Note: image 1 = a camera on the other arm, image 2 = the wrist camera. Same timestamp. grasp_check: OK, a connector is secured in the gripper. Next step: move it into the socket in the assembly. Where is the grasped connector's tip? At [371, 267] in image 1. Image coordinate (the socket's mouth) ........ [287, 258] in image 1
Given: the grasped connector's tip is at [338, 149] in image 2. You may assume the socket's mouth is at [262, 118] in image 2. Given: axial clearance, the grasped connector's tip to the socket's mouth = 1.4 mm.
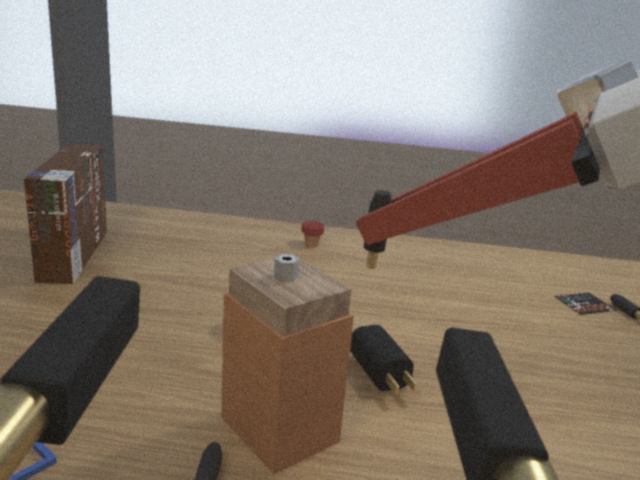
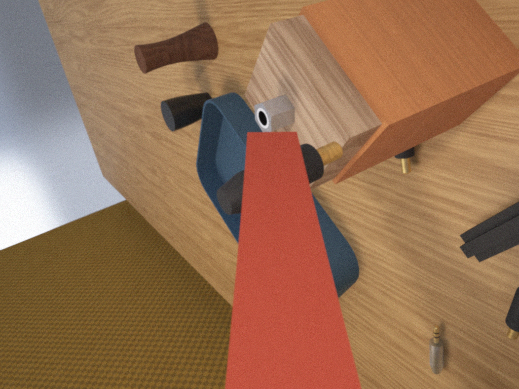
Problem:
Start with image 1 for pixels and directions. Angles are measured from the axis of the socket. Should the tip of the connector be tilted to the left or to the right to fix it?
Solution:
The tip should be tilted to the right.
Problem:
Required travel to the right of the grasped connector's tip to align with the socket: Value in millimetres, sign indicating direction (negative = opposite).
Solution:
-44.2
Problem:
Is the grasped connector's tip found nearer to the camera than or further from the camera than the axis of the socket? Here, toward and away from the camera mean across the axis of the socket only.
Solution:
nearer
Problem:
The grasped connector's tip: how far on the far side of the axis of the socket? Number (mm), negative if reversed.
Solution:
-5.2
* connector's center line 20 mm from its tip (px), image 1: [376, 232]
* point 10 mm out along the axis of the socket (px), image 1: [288, 241]
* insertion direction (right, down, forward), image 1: [-0.08, 0.93, 0.36]
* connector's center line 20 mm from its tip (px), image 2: [286, 172]
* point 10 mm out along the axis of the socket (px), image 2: [240, 126]
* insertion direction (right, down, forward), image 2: [0.83, -0.37, 0.41]
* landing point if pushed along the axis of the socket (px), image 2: [341, 147]
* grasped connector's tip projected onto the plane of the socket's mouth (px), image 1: [370, 270]
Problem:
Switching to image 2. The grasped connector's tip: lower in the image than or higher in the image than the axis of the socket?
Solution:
lower
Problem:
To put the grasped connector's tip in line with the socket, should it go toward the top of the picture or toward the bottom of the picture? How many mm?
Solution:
19.1 mm up
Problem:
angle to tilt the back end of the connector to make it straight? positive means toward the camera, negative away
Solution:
-2°
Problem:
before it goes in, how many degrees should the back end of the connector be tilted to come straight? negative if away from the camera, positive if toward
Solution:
-2°
